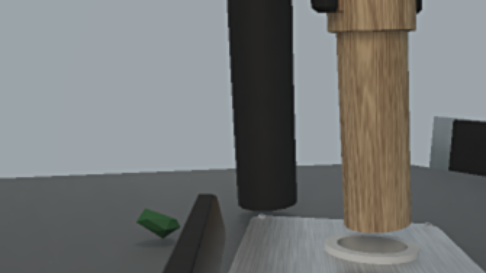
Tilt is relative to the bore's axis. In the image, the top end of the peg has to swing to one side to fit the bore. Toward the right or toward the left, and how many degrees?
Toward the right, 6.4°
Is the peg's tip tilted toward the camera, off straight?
No.
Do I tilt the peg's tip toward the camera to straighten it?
Yes.
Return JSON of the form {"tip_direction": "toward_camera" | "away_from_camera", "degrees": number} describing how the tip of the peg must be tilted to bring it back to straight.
{"tip_direction": "toward_camera", "degrees": 5.8}
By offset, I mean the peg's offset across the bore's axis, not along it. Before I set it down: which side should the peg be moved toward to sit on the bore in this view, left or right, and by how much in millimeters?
Left, 1.6 millimeters
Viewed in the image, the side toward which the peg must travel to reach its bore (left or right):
Left
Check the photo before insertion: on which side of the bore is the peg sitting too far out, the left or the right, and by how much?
The right, 1.6 mm
